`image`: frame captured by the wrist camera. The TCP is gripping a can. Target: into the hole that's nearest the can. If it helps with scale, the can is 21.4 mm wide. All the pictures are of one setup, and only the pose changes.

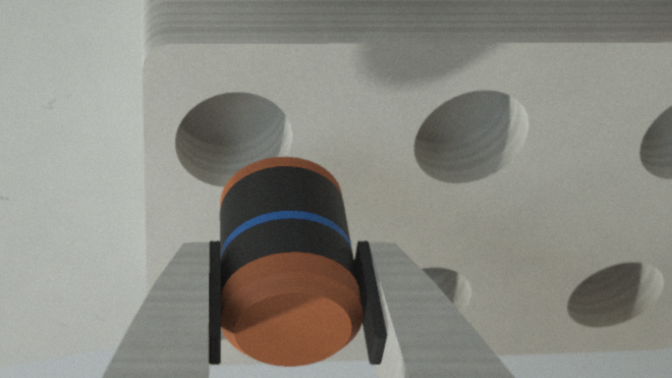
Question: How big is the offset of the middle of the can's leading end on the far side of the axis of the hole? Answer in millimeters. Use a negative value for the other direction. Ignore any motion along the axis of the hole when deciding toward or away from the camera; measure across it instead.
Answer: 1.6
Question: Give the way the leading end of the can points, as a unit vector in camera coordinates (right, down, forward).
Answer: [0.00, -0.66, 0.76]

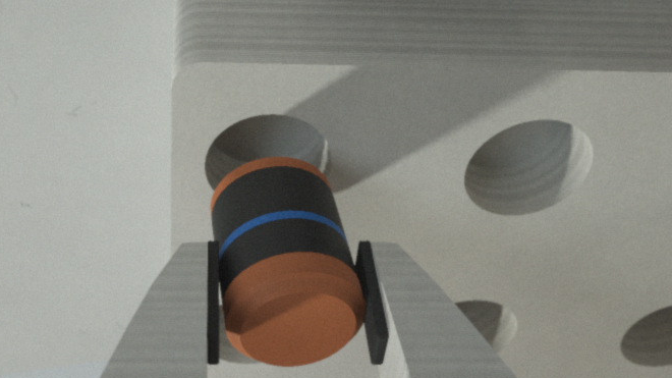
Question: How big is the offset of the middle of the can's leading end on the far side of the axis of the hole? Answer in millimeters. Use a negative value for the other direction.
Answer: 3.8
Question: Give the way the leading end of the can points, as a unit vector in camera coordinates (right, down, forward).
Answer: [-0.09, -0.65, 0.75]

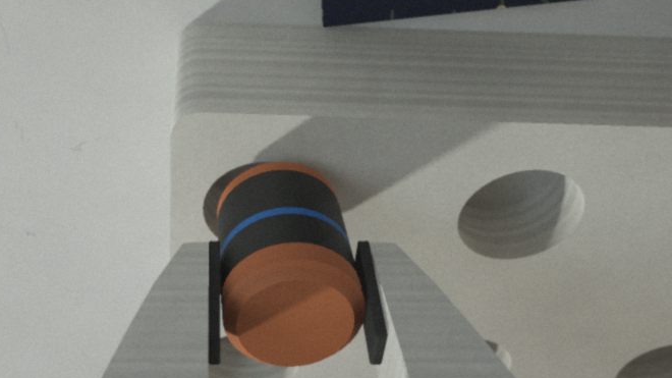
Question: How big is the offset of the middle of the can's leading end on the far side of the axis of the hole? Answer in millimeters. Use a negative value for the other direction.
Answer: -2.1
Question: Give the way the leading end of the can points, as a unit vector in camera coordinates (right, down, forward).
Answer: [-0.03, -0.55, 0.83]

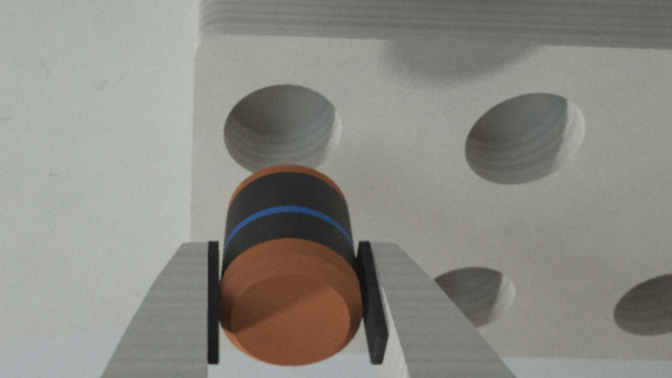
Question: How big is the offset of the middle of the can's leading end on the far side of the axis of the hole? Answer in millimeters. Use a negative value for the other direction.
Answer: 4.0
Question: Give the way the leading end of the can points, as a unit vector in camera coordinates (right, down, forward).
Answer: [0.07, -0.51, 0.86]

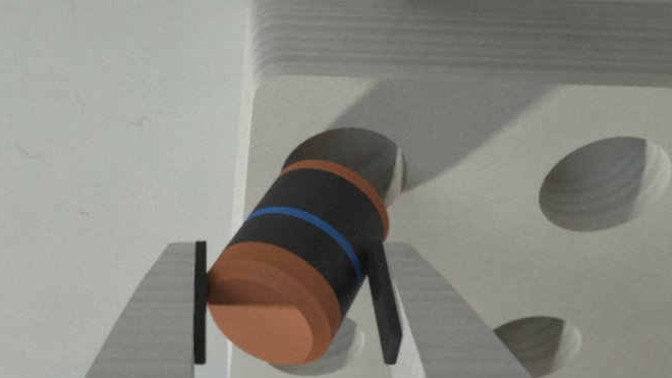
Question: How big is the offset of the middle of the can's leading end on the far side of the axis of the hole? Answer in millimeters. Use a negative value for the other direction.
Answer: 1.7
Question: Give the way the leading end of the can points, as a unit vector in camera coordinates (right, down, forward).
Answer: [0.47, -0.57, 0.67]

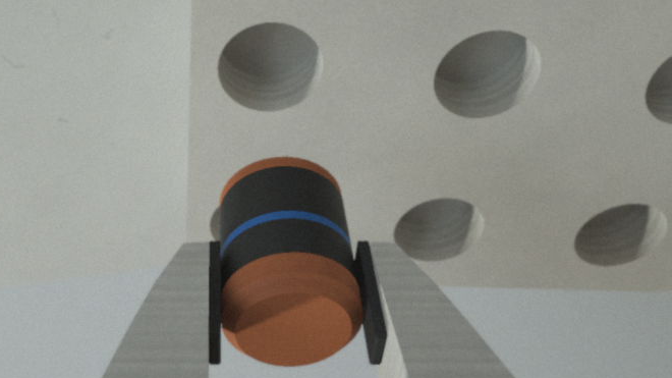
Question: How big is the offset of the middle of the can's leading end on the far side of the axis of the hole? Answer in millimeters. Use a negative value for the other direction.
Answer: 0.4
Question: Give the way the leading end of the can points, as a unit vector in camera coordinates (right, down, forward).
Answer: [0.00, -0.66, 0.76]

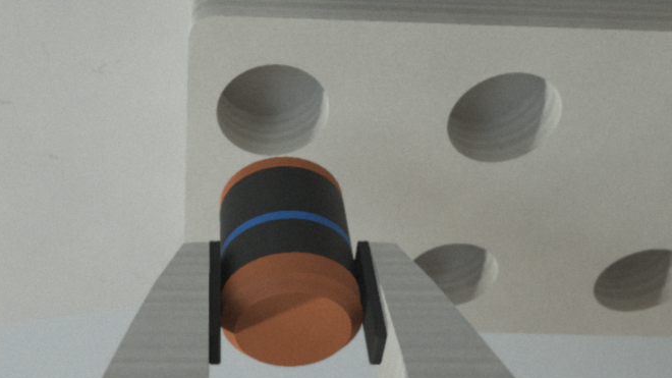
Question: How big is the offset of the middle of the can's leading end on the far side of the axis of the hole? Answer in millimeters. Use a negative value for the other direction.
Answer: 0.0
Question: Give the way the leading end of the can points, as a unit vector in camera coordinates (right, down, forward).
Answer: [0.00, -0.66, 0.76]

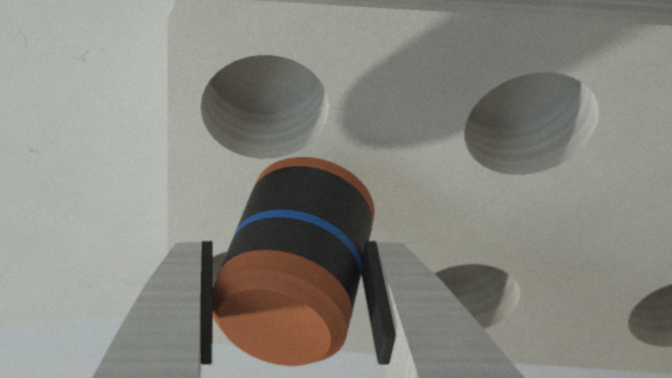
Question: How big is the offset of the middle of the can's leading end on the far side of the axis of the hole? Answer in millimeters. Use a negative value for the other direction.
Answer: 11.9
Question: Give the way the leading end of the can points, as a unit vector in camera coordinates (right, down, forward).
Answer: [0.30, -0.64, 0.70]
